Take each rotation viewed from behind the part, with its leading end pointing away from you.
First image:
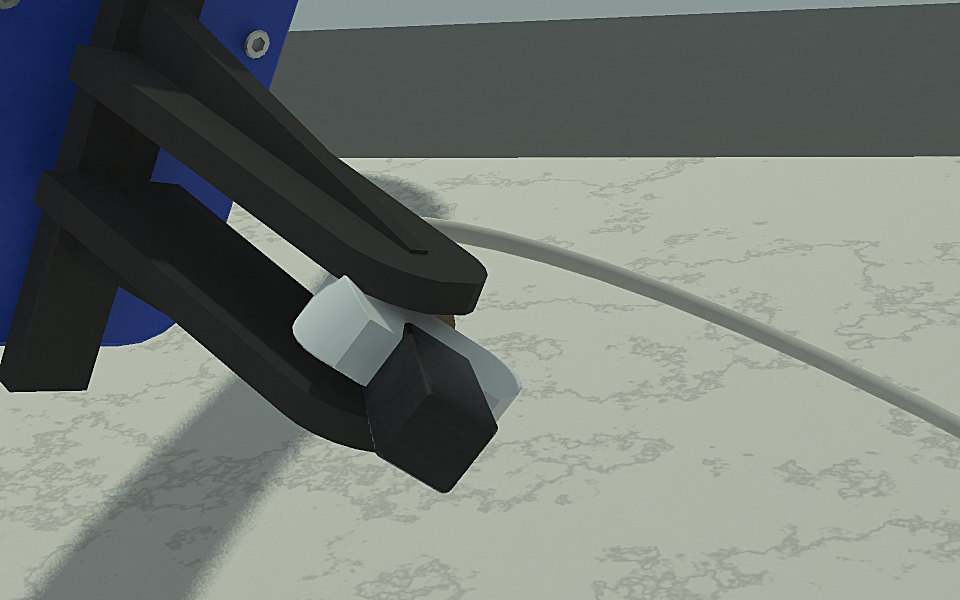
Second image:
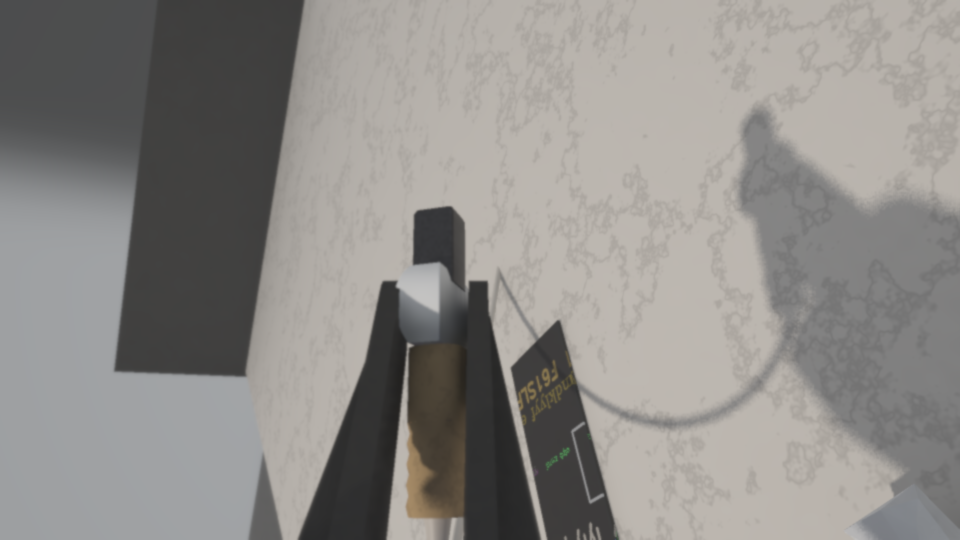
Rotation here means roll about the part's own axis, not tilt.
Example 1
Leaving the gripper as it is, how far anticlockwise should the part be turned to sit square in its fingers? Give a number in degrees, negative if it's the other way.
-17
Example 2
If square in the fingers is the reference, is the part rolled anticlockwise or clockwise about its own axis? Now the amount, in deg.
Anticlockwise, 17°
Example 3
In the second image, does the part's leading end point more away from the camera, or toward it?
Away
